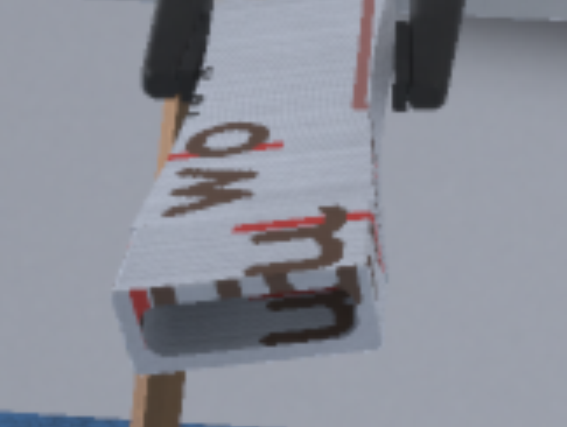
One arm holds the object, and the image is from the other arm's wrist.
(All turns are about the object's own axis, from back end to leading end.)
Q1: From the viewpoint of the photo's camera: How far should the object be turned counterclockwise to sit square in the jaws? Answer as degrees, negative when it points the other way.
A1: -10

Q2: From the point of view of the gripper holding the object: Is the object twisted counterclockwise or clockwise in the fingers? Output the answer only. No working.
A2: Clockwise

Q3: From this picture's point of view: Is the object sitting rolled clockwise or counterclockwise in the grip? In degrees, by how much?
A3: Counterclockwise, 10 degrees

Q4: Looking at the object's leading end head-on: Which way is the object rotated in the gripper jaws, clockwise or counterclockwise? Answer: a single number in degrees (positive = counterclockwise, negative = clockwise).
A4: 10
